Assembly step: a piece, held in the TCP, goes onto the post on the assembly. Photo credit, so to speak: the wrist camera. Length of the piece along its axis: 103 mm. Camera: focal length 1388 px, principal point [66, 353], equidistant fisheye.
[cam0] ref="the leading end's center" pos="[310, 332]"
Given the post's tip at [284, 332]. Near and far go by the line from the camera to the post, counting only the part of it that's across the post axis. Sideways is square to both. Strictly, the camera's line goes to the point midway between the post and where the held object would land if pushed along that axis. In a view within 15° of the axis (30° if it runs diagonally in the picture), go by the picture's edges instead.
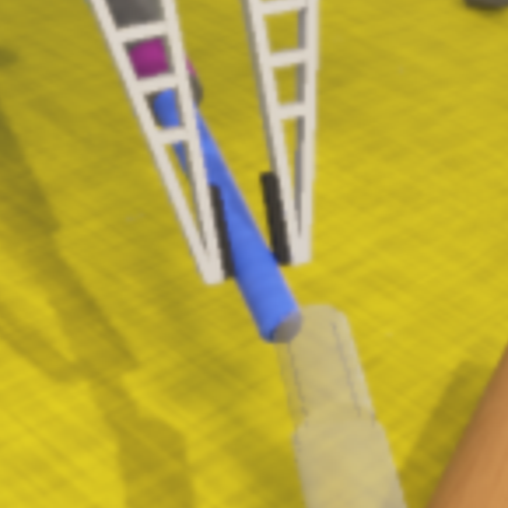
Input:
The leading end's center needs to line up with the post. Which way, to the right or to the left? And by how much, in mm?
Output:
Left, 3.9 mm
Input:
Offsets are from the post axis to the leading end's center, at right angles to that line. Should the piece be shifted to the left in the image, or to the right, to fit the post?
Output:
It should be shifted to the left.
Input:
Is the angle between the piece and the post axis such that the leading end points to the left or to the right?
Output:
Right
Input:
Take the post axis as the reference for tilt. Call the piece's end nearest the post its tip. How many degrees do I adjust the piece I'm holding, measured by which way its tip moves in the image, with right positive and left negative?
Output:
-8°
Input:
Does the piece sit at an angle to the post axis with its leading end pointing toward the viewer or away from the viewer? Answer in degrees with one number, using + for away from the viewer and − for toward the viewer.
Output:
+9
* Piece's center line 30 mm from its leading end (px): [345, 468]
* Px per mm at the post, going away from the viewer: 3.9
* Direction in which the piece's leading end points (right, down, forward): [-0.04, -0.67, 0.74]
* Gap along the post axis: 1.3 mm
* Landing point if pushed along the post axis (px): [308, 327]
